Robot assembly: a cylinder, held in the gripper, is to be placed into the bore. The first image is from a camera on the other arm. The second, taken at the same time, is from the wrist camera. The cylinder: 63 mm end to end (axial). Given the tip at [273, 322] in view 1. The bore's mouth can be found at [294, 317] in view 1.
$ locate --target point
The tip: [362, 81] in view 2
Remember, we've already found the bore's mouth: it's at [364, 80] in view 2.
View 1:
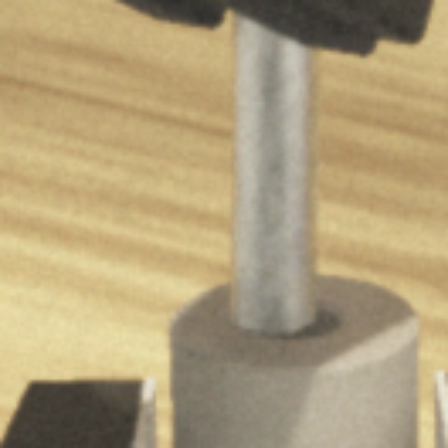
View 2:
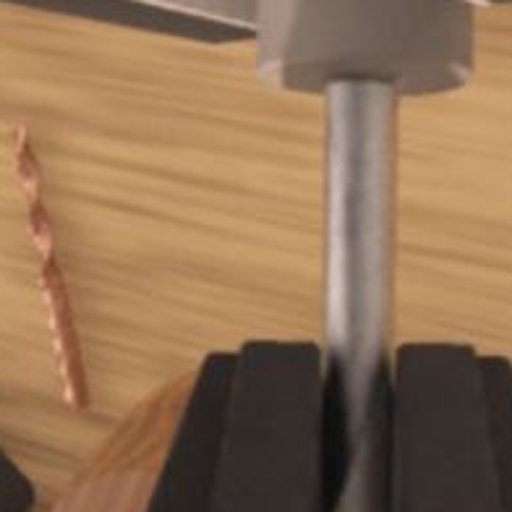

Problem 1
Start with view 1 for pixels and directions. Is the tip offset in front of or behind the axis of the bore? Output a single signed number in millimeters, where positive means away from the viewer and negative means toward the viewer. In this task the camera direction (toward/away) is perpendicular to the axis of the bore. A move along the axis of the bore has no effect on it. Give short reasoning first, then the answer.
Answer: View 1: tip at [273, 322], bore at [294, 317]
View 2: tip at [362, 81], bore at [364, 80]
Let g be the gap along the axis, d the offset away from view 1's camera, and s the offset to the right in view 1
s ≈ -1.6 mm
In view 1 it looks -0.3 mm out along the axis: 0.92 g + 0.39 d = -0.3
In view 2 it looks -0.2 mm across the axis (right is positive): 0.6 d - 0.8 s = -0.2
Solving: g = 0.7 mm, d = -2.5 mm
So: -2.5
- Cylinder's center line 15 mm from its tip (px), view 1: [275, 137]
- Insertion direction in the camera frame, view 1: [-0.01, 0.96, 0.27]
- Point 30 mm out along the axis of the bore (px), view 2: [359, 405]
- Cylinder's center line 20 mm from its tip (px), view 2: [359, 304]
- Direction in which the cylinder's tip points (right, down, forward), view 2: [0.02, -1.00, -0.05]
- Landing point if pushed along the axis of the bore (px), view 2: [362, 73]
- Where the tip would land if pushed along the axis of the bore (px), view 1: [274, 330]
